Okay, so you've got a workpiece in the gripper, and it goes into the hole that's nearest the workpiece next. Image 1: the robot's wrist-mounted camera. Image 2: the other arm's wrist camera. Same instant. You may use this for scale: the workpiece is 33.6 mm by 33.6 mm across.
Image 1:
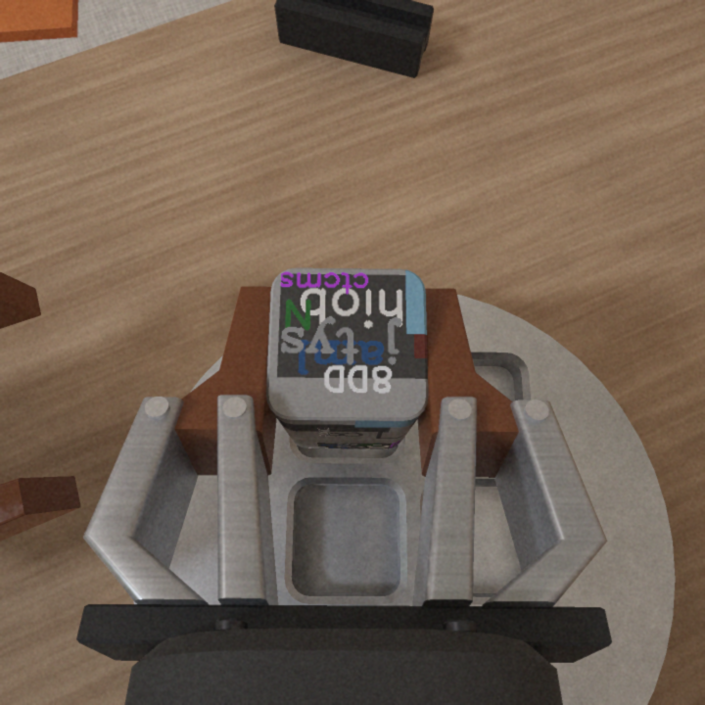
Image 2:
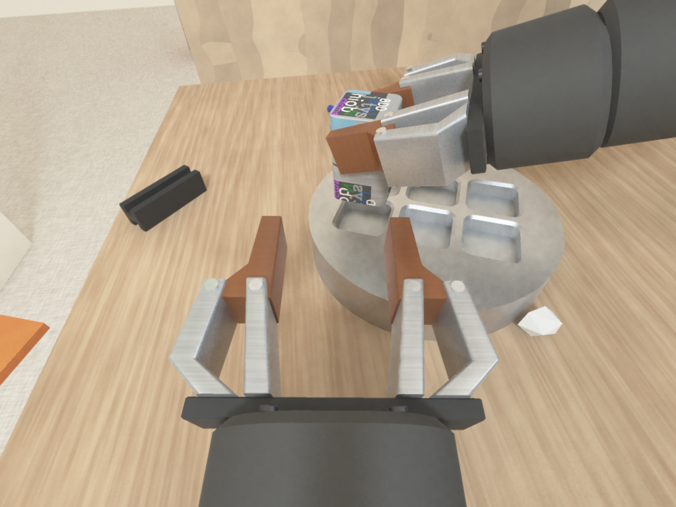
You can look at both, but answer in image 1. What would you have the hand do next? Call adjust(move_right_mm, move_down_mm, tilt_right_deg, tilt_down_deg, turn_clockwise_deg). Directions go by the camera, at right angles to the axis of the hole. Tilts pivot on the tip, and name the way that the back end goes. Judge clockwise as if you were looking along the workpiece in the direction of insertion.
adjust(0.2, -0.1, 0, 0, 0)
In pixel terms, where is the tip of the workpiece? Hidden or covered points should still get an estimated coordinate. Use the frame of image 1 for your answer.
(347, 392)
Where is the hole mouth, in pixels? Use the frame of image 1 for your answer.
(347, 405)
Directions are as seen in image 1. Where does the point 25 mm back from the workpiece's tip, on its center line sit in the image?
(347, 372)
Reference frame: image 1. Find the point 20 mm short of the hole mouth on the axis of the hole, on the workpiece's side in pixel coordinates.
(348, 393)
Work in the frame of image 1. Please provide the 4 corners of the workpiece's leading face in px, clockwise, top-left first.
(294, 339), (401, 340), (402, 447), (291, 446)
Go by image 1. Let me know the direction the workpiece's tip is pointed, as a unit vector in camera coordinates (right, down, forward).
[-0.01, 0.26, 0.96]
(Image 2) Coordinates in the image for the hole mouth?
(363, 214)
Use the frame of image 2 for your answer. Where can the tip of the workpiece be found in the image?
(364, 187)
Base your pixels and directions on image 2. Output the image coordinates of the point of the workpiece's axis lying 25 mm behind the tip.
(365, 153)
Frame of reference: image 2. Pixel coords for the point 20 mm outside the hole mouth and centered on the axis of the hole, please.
(364, 191)
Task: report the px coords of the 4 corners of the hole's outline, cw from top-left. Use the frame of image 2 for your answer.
(347, 195), (393, 203), (382, 235), (333, 225)
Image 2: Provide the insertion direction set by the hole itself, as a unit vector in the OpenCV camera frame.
[0.04, 0.67, 0.74]
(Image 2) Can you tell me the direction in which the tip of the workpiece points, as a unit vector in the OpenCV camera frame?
[0.04, 0.67, 0.74]
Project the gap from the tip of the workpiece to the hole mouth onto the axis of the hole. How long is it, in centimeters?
2.28 cm
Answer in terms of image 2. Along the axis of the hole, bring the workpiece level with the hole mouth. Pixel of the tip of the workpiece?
(364, 214)
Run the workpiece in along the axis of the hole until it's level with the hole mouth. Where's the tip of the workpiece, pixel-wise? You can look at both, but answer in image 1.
(347, 406)
